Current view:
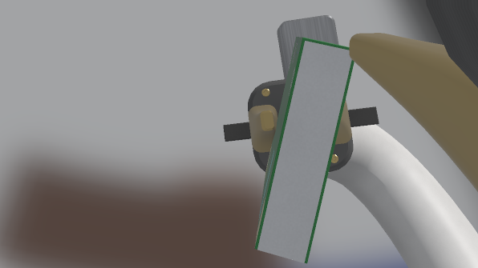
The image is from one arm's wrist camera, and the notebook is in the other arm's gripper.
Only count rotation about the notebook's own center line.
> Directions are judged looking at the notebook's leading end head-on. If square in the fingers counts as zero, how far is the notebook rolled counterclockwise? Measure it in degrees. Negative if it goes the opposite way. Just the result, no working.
-20.9
